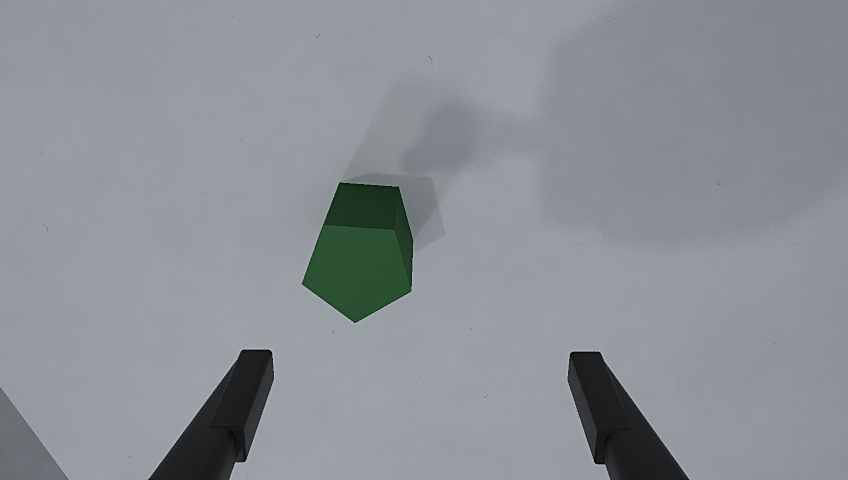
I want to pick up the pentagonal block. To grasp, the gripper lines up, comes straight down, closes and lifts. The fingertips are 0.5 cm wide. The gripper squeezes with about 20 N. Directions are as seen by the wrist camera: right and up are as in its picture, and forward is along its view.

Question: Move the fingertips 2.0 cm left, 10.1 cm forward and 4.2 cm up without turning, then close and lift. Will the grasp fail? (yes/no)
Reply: no
